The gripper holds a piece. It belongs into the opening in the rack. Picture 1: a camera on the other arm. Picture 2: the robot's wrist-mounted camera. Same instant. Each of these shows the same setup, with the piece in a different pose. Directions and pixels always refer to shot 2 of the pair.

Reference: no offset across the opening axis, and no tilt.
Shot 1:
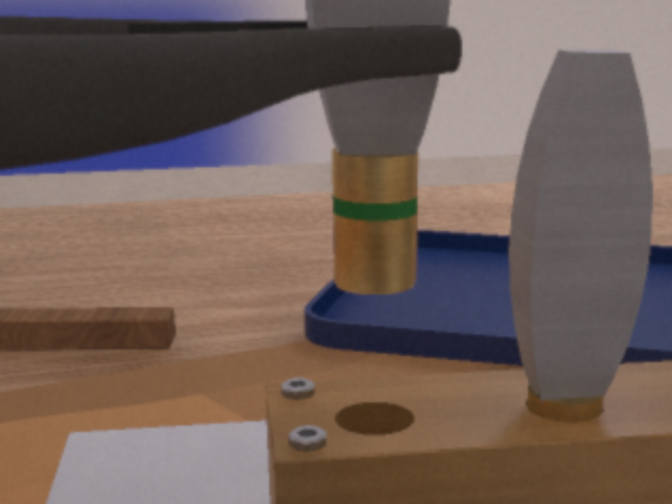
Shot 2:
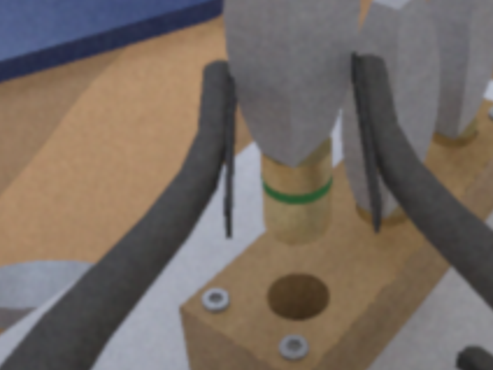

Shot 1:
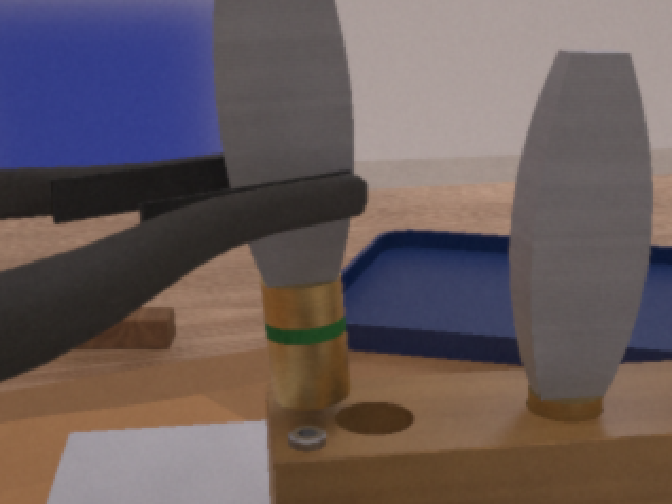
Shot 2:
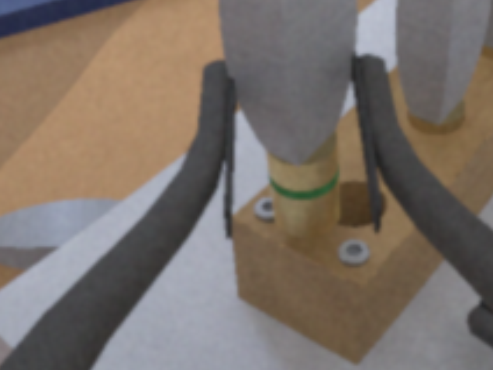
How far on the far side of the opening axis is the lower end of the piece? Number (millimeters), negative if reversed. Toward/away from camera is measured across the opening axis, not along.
-5.5
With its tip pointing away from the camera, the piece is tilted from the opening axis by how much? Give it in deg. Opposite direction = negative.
+3.3
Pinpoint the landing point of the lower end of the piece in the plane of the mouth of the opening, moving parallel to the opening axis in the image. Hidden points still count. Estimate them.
(307, 223)
